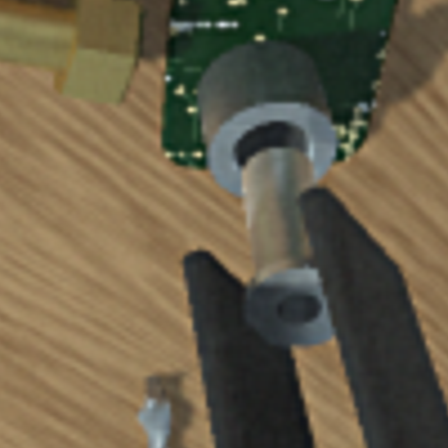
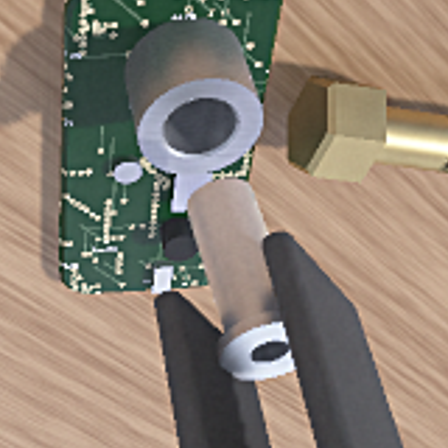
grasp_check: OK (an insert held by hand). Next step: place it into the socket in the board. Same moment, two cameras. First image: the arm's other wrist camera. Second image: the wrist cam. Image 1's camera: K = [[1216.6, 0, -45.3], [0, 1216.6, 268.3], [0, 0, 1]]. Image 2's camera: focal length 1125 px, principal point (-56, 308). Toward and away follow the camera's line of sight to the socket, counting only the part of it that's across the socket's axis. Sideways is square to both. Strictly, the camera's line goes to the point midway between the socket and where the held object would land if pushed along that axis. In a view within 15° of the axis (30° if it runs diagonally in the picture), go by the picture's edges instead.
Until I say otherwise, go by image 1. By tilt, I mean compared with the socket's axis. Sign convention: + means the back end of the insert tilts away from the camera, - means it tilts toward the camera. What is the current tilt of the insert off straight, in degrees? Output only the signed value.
-5.4

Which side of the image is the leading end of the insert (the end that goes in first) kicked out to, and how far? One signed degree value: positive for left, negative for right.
-2.3°

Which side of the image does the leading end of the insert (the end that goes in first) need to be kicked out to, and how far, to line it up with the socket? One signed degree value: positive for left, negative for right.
2.3°

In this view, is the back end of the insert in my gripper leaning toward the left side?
Yes

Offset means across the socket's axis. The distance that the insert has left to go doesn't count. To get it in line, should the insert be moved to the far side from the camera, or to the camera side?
To the far side from the camera, 5 mm.

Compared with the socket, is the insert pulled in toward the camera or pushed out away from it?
Pulled in
